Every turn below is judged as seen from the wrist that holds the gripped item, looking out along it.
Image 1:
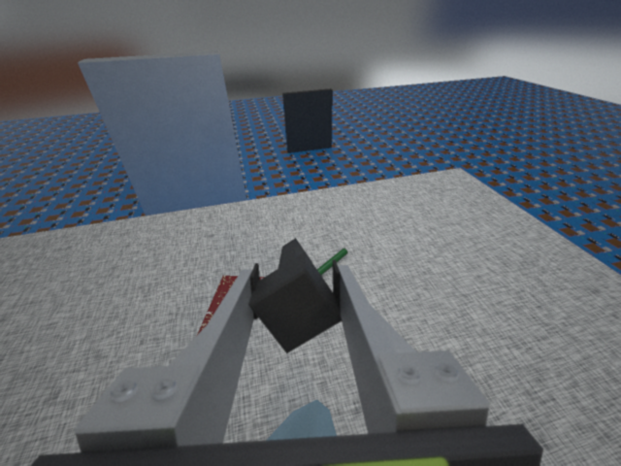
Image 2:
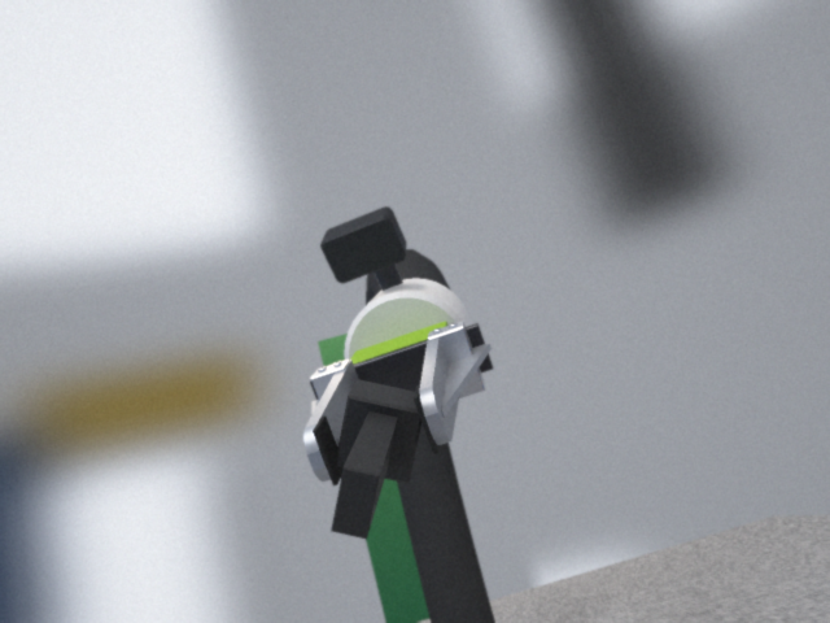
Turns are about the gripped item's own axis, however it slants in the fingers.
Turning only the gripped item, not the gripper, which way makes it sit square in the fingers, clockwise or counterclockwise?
Clockwise
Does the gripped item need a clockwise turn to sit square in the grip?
Yes
